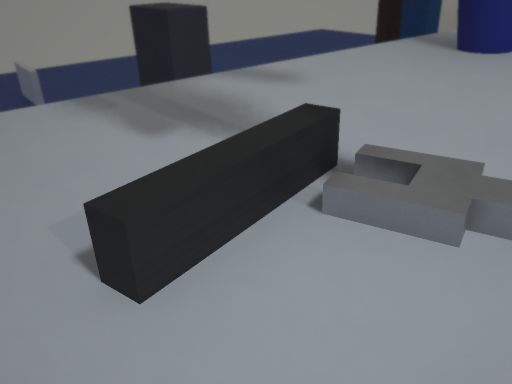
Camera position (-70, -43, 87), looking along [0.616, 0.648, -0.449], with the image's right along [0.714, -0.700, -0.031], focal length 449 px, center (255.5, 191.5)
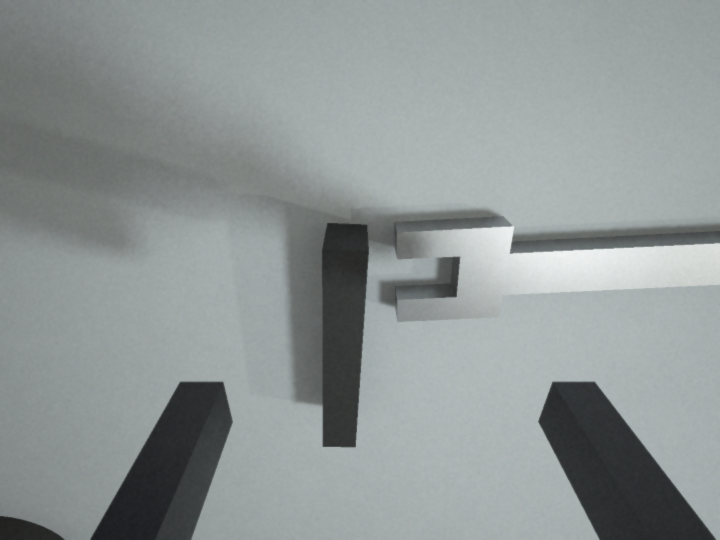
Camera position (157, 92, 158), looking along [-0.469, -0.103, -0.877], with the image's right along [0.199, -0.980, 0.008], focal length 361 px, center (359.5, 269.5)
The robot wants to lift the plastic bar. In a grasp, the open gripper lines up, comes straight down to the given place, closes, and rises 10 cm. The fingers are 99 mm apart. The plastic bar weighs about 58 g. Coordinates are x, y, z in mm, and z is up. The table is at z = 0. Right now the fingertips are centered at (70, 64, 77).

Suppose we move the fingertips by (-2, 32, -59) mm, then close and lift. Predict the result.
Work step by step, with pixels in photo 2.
Open fingertips: (197, 287) and (416, 288)
Their height above the table: 18 mm
Way in: clear.
The fingers overlap it by 10 mm from their tips.
Width at the pads: 21 mm
Once gripped, the pads press on it head-on.
Weight: about 58 g
Center of mass: (342, 345), 37 mm horizontally from the middle of where it's gripped
The pads can hold that.
Answer: It's held firmly, and lifts cleanly.

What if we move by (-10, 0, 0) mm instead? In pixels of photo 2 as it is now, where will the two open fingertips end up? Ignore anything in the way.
(229, 418) and (528, 418)

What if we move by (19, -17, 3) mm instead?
(290, 367) and (630, 367)
